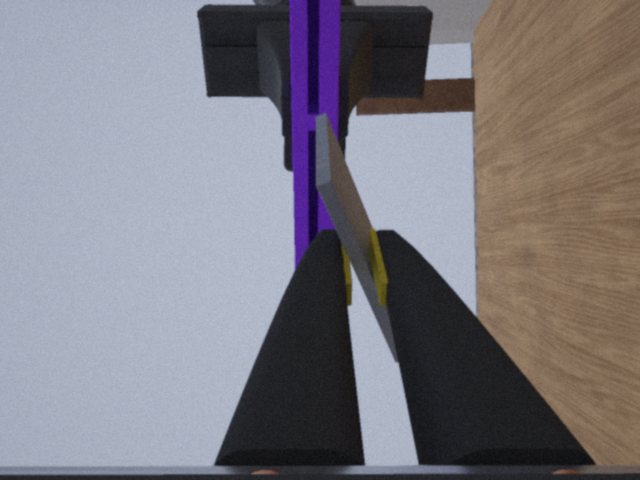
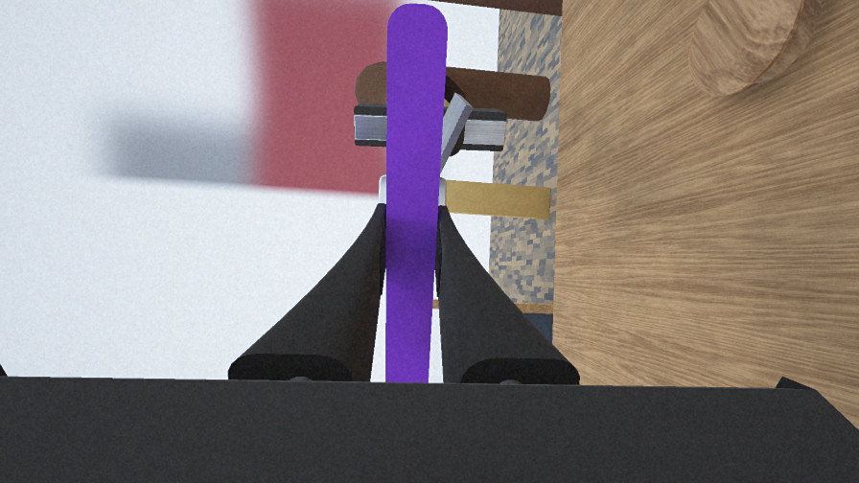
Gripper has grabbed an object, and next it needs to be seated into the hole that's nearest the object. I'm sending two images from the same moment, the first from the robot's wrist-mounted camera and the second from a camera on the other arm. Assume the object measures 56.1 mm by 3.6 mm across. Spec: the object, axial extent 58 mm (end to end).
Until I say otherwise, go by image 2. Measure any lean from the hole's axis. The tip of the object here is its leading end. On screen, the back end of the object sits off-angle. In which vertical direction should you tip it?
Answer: Down
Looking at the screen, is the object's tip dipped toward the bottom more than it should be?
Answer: Yes
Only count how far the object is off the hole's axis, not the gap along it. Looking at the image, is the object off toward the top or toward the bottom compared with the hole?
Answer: It's off toward the bottom of the image.
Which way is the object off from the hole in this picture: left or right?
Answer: right
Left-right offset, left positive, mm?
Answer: -12.7 mm
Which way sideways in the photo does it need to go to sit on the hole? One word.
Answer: left
